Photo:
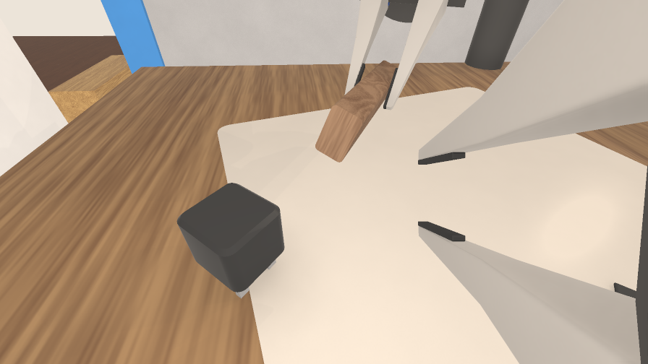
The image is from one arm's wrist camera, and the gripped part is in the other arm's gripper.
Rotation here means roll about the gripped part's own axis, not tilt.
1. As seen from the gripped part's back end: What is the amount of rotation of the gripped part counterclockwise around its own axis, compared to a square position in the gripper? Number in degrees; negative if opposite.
20
